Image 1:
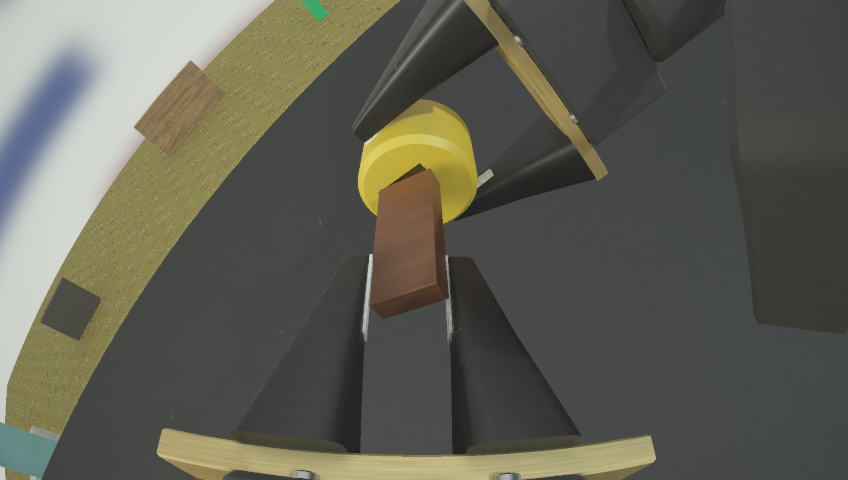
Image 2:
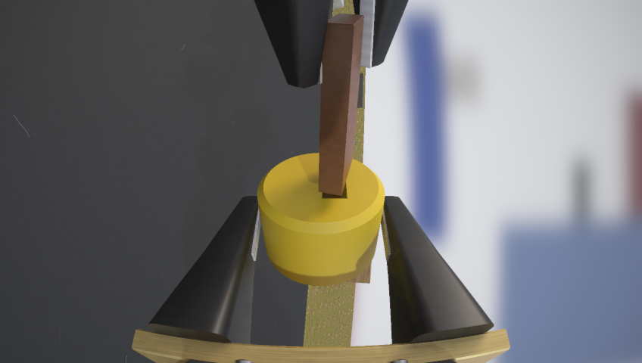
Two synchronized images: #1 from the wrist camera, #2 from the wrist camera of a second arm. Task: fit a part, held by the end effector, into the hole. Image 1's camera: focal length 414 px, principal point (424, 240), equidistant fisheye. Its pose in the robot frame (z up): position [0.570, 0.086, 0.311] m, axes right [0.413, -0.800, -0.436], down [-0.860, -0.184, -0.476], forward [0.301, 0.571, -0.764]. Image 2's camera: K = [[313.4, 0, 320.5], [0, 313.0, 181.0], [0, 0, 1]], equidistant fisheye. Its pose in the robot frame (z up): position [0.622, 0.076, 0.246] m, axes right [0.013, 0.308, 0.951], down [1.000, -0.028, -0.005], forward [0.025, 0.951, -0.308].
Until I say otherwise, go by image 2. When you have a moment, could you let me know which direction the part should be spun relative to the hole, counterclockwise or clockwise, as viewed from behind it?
Counterclockwise
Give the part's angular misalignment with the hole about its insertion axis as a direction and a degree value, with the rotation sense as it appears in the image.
clockwise 13.6 deg
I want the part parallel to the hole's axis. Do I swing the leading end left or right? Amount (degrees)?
1.4° right
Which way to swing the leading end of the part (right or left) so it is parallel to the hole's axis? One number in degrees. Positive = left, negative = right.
-1.4
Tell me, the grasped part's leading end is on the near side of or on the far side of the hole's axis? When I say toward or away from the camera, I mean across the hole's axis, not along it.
near side
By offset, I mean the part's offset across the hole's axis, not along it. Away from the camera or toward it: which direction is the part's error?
Toward the camera.
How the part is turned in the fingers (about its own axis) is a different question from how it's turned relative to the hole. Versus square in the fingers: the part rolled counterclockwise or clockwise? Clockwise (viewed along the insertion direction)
counterclockwise
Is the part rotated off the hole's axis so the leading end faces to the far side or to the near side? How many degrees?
1.6° to the far side
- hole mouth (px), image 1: (405, 185)
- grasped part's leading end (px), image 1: (409, 186)
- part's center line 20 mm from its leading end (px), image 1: (409, 228)
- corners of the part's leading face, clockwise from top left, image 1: (379, 189), (430, 167), (439, 183), (390, 204)
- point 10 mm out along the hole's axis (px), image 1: (404, 205)
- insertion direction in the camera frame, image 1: [-0.01, -0.72, 0.70]
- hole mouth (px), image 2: (333, 179)
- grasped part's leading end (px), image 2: (336, 175)
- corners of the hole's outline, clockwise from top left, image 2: (322, 162), (343, 163), (346, 197), (321, 197)
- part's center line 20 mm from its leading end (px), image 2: (340, 115)
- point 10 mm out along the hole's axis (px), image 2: (334, 151)
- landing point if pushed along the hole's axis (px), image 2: (336, 183)
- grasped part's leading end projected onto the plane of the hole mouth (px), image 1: (409, 180)
